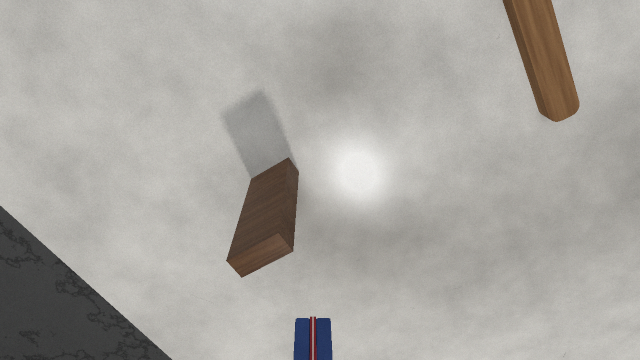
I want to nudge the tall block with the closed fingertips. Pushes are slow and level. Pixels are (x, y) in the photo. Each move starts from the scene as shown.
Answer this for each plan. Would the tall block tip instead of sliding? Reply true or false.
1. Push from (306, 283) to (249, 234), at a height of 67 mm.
true
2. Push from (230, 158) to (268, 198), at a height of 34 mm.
true
